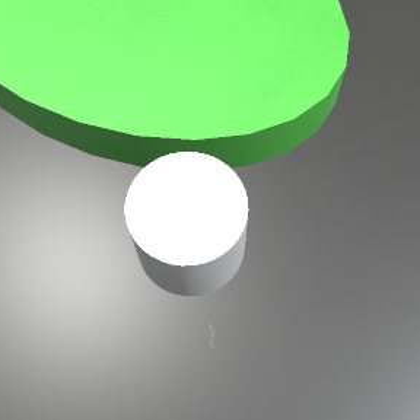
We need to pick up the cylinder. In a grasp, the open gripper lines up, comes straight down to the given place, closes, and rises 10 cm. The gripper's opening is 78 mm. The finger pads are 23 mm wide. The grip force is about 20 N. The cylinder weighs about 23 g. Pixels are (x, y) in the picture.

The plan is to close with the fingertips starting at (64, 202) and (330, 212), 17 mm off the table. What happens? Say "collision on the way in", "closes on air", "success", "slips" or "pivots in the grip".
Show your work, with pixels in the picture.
Way in: clear.
The fingers overlap it by 11 mm from their tips.
Width at the pads: 33 mm
Once gripped, the pads press on it head-on.
Weight: about 23 g
Center of mass: (188, 227), 5 mm horizontally from the middle of where it's gripped
The pads can hold that.
Answer: success
